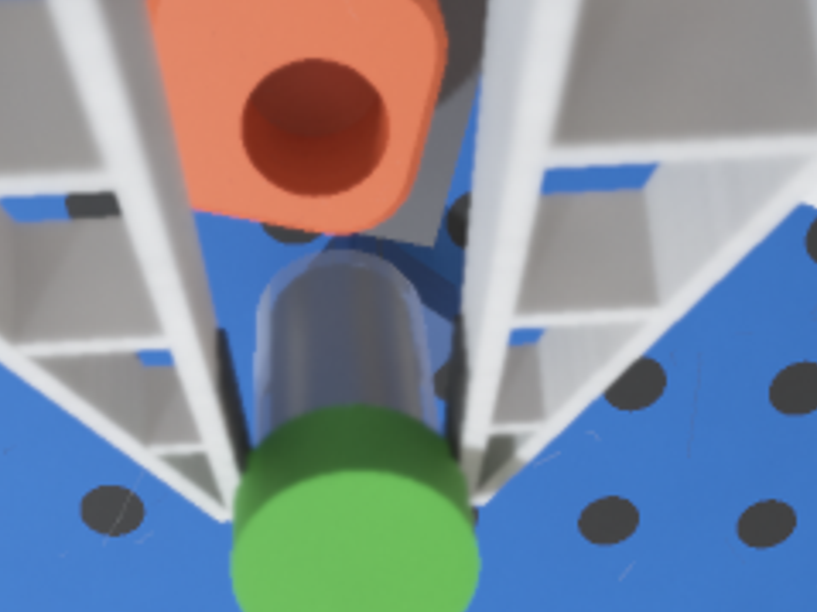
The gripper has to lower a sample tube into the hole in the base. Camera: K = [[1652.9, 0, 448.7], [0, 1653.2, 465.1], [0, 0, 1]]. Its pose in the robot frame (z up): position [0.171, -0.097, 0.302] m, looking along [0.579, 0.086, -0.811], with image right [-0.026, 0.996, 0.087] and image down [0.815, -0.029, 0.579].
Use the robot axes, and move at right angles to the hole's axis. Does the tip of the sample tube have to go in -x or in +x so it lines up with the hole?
-x
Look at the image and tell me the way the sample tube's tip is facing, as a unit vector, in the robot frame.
[0.00, 0.00, -1.00]
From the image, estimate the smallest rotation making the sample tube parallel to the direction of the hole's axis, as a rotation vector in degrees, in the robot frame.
[0, 0, 0]
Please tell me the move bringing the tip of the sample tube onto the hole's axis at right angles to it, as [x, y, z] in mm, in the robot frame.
[-3.8, -1.9, 0.0]
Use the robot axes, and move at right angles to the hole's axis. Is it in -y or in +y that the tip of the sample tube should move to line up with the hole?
-y
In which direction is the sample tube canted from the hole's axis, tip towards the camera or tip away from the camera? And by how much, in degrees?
0°
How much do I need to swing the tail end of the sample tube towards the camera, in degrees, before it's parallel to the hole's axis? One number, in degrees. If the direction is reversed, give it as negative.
0
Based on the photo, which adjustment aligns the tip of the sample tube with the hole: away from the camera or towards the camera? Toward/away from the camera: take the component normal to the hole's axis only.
towards
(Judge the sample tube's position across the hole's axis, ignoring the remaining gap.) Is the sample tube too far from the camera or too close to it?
Too far from the camera, by 4 mm.
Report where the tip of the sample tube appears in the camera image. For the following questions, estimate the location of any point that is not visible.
[339, 319]
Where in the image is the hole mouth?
[315, 129]
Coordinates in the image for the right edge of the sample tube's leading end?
[414, 315]
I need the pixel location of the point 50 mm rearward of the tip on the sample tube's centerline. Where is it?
[356, 570]
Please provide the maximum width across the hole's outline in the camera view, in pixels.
149 px
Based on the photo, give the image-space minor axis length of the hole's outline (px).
138 px
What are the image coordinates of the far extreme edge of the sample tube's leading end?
[343, 382]
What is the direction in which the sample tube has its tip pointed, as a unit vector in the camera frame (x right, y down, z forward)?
[-0.09, -0.58, 0.81]
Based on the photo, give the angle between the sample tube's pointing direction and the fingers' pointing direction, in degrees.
54°
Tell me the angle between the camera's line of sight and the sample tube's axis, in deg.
30°
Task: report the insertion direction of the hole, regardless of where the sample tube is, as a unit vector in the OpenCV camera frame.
[-0.09, -0.58, 0.81]
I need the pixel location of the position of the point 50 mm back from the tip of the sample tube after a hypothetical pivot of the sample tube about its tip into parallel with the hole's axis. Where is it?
[356, 570]
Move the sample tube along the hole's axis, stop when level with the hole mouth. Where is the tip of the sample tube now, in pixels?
[328, 153]
